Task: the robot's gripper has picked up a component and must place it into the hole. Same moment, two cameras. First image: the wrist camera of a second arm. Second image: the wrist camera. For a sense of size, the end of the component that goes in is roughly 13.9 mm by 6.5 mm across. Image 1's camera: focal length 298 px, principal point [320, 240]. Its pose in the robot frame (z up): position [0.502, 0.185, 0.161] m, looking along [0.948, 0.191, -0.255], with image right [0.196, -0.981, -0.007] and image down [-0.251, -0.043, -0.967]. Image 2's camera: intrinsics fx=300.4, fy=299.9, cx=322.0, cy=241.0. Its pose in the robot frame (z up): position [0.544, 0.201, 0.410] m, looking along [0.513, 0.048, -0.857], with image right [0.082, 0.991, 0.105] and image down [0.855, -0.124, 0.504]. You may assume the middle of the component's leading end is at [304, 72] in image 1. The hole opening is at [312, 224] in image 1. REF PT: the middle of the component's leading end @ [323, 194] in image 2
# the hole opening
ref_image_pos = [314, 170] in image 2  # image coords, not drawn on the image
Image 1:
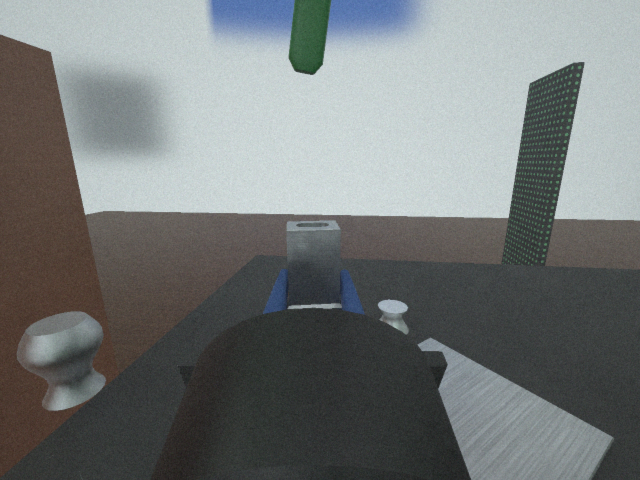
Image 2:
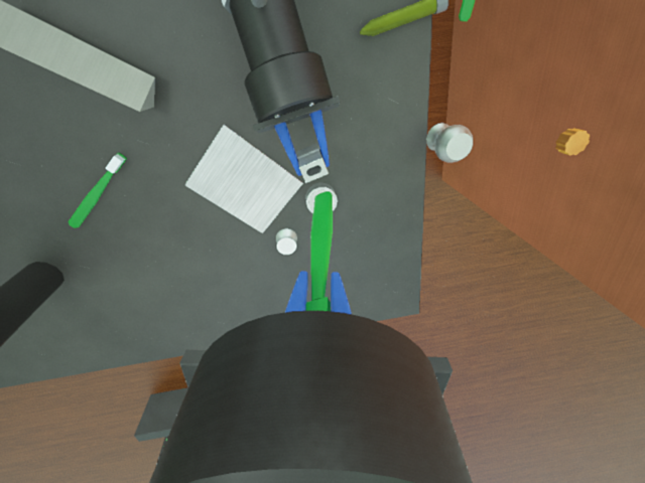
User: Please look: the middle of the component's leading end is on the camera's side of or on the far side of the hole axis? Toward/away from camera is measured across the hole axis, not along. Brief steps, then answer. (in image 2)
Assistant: Image 2: leading end at [323, 194], hole at [314, 170]
Image 1: leading end at [304, 72], hole at [312, 224]
Let g be the gap along the axis, d the offset away from image 2's camera, and s the offset to the right in image 2
s ≈ 2.6 mm
In image 2 it looks 18.7 mm out along the axis: 0.27 g + 0.96 d - 0.02 s = 18.7
In image 1 it looks 61.0 mm out along the axis: 0.97 g + 0.24 d + 0.02 s = 61.0
Solving: g = 62.3 mm, d = 2.0 mm
Answer: Far side
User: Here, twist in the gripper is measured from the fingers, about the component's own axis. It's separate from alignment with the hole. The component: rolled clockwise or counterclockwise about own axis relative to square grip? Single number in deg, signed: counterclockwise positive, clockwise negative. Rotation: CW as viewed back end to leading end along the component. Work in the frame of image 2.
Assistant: 23
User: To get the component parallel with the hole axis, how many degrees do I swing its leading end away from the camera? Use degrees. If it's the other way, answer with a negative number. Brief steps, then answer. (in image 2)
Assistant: If it were straight, the component would be seen about 20° from end-on
It's seen about 26° from end-on
Its back end leans 26 - 20 = 6° away from the camera, so its leading end points towards the camera
Answer: 6
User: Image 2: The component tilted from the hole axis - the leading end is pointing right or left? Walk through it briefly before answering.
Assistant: Leading end at [323, 194]
50 mm back along its center line: [321, 230]
If it were straight, that would be at [331, 221]
The difference has a component of 11.5 px left
At about 1.61 px/mm, that's 11.5 / 1.61 = 7.1 mm
Its back end leans asin(7.1 / 50) = 8° that way, so its leading end points right
Answer: Right
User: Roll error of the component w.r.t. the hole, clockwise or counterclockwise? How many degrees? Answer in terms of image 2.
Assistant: 0 deg
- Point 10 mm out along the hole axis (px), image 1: [312, 202]
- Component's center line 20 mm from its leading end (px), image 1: [311, 15]
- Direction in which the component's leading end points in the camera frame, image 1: [-0.14, 0.97, 0.21]
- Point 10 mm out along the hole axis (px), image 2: [314, 173]
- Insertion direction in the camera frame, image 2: [-0.09, -0.47, 0.88]
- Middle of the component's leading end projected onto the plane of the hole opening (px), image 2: [317, 172]
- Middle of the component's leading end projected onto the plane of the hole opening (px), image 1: [307, 223]
